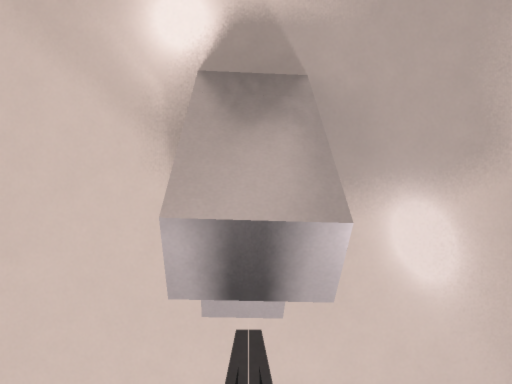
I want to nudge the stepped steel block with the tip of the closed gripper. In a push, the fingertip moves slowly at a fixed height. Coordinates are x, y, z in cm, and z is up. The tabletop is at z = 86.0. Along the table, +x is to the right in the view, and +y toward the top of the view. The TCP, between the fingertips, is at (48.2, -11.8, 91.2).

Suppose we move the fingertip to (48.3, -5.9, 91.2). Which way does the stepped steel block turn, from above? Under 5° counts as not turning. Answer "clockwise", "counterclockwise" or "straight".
straight

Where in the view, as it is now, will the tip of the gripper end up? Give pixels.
(250, 184)

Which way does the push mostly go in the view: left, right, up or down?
up

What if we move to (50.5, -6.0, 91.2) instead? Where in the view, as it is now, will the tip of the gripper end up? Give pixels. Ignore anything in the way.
(346, 185)

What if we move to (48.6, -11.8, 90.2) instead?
(261, 312)

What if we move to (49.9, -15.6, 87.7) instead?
(289, 318)

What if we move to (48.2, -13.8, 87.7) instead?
(249, 290)

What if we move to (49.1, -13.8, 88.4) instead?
(270, 306)

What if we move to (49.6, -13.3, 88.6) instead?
(284, 300)
